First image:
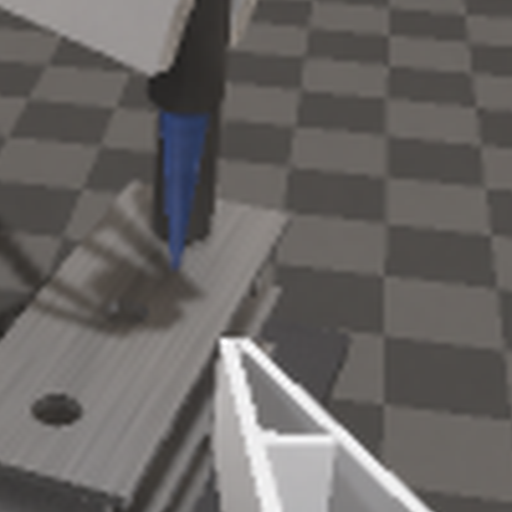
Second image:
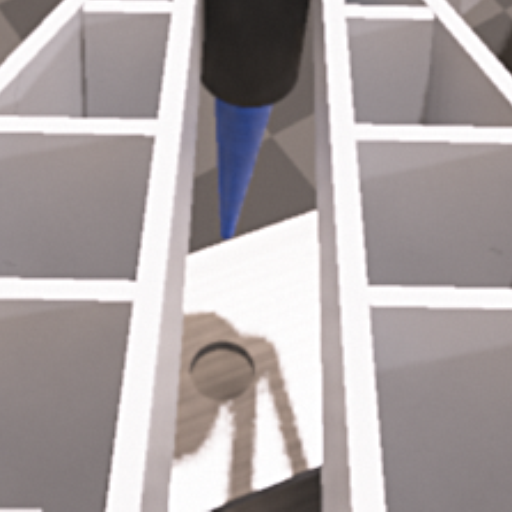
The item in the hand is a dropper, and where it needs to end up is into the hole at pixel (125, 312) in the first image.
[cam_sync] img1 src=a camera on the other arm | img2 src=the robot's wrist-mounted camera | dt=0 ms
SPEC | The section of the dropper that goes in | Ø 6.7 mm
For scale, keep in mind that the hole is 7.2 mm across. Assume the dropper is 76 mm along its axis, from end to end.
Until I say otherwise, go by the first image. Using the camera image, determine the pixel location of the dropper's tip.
(175, 266)
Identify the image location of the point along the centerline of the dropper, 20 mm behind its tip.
(182, 144)
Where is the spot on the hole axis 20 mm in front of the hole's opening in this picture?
(131, 195)
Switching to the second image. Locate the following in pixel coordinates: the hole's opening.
(222, 370)
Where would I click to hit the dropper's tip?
(226, 234)
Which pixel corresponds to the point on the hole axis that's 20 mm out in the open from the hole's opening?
(222, 272)
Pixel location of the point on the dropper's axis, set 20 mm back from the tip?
(241, 117)
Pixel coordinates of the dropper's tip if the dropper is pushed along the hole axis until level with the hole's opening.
(226, 295)
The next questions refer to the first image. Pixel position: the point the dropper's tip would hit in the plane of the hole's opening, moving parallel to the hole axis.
(170, 338)
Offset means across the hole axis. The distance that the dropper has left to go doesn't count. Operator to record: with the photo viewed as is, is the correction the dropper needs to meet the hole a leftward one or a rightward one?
Leftward
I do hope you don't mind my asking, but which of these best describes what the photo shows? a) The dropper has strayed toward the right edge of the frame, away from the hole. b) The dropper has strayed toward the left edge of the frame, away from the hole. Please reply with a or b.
a
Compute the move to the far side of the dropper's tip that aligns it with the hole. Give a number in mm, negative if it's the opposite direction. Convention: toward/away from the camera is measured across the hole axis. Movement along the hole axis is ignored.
6
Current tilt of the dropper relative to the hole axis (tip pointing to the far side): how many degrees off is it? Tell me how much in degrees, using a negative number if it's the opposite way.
5
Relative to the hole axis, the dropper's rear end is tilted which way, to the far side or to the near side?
near side
